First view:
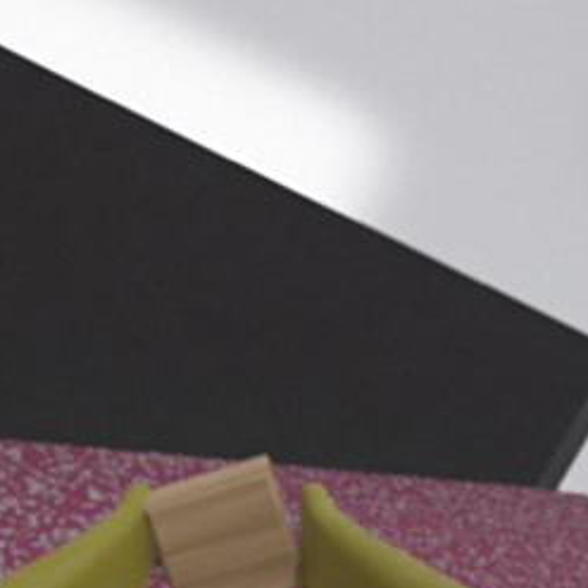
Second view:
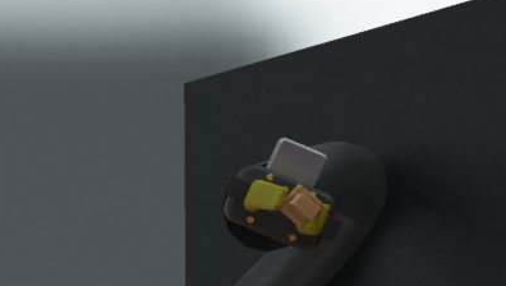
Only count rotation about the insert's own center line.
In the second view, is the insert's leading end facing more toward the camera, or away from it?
toward
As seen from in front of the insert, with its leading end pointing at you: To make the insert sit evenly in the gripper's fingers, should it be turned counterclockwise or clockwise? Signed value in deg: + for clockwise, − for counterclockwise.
-18
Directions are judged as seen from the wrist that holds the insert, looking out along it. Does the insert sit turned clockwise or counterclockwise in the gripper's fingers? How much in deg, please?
counterclockwise, 18°
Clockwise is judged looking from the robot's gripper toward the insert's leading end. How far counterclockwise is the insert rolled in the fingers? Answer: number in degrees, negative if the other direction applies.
18
